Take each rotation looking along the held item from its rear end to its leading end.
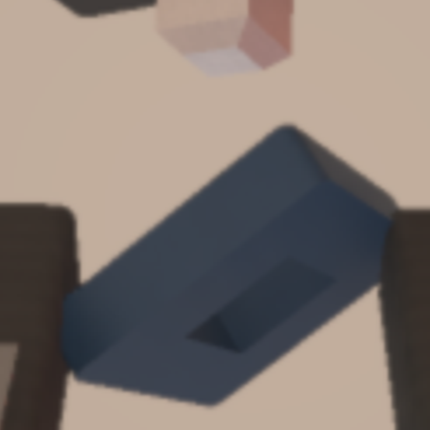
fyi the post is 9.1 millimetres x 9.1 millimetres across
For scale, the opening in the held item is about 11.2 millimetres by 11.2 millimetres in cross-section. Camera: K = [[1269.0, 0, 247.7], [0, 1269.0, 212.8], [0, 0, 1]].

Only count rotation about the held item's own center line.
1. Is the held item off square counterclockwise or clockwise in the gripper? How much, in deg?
Counterclockwise, 30°
